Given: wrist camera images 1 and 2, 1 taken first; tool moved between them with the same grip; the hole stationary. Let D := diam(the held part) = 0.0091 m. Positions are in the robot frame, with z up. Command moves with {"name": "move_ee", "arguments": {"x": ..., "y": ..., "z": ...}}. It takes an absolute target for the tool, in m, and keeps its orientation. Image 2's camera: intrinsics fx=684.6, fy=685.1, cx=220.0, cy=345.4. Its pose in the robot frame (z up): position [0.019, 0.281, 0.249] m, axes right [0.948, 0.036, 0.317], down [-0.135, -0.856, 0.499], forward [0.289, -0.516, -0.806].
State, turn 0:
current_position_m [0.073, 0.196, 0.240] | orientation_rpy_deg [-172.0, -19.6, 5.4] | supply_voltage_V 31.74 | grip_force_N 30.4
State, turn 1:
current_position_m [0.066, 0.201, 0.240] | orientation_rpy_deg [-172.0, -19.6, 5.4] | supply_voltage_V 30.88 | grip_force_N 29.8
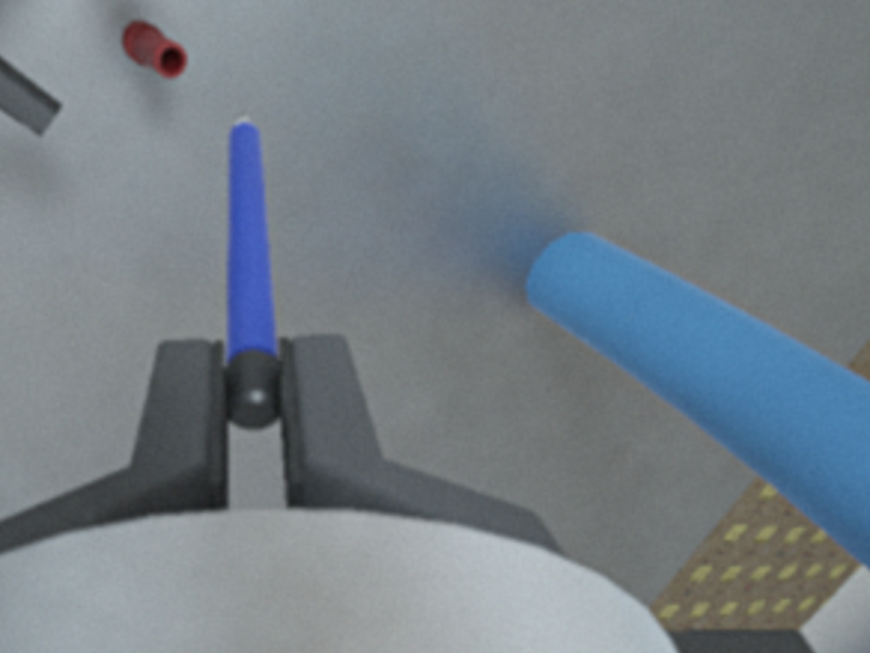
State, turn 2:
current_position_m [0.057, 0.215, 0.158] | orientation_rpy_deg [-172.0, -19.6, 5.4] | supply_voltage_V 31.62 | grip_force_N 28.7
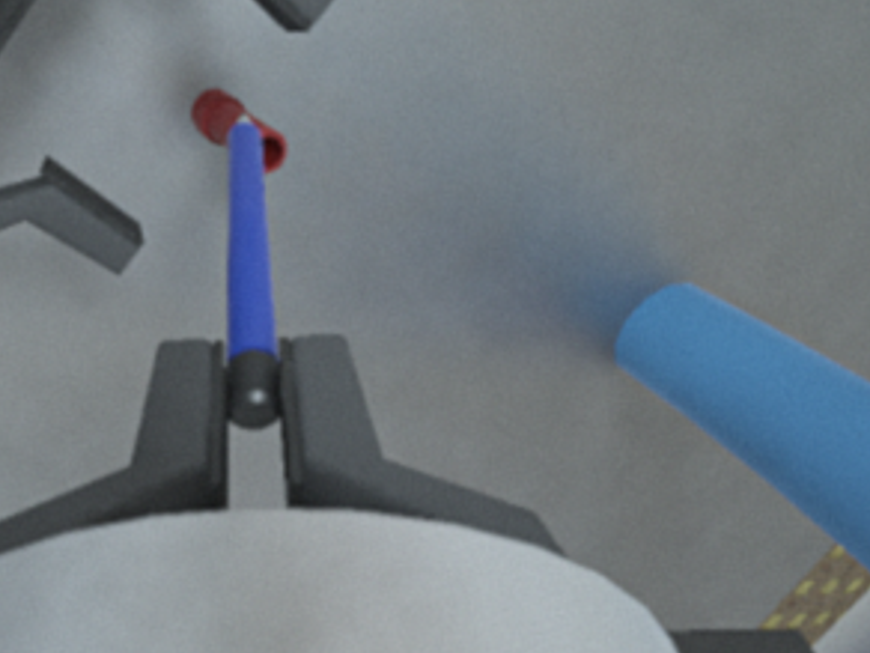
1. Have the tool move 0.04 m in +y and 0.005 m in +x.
{"name": "move_ee", "arguments": {"x": 0.062, "y": 0.255, "z": 0.158}}
